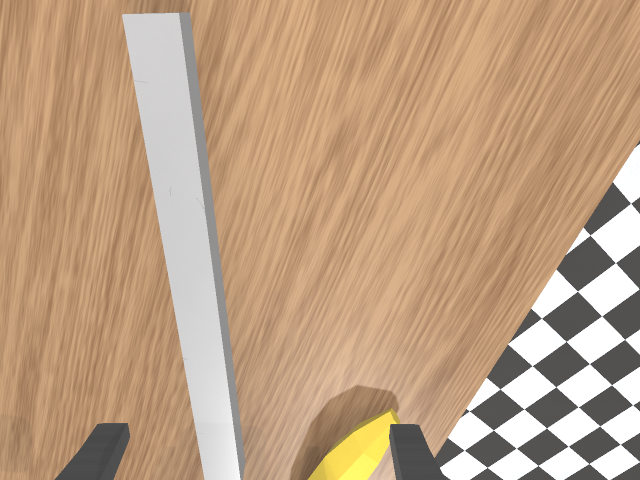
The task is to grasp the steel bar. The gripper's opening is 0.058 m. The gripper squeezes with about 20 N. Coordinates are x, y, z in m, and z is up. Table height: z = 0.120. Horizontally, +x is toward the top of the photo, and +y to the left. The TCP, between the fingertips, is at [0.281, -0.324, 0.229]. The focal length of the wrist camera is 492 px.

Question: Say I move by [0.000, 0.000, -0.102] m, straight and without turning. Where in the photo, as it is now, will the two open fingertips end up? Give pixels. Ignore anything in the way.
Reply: [211, 235] and [353, 237]

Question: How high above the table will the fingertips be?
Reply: 0.008 m

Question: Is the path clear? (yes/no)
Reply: no
